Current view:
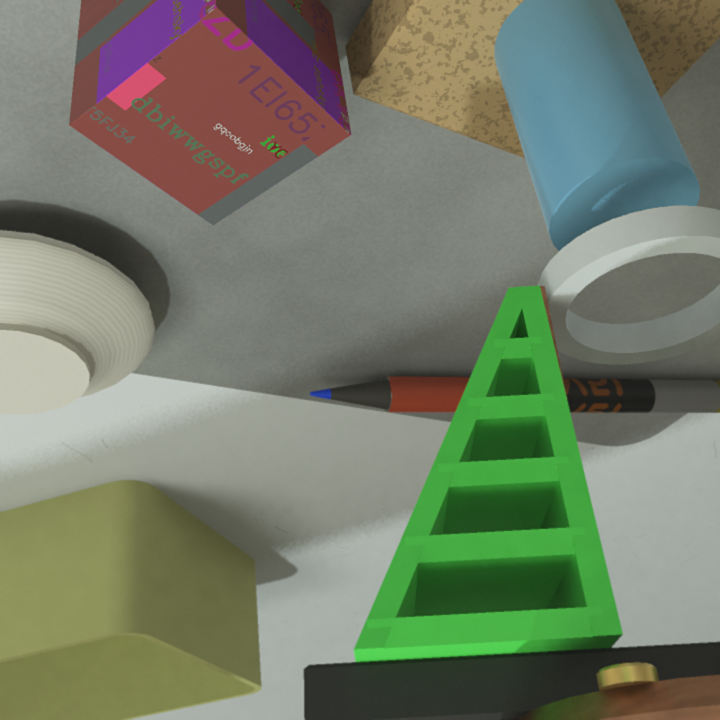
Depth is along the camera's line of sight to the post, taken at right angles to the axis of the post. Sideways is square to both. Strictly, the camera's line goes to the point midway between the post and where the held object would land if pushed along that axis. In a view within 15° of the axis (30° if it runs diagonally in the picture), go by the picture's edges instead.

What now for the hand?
Swing the held ring's back end 4.3 degrees right, pivoting on its leading end. Move the held ring 0.7 mm toward the camera. Then push it straight on.
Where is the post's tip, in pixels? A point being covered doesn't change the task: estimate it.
[623, 214]
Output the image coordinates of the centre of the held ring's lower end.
[644, 276]
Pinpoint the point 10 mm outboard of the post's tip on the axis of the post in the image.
[645, 270]
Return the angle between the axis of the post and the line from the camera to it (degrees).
52.0 degrees
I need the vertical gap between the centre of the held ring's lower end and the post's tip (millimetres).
10.4 mm
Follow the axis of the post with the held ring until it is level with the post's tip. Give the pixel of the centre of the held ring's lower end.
[622, 218]
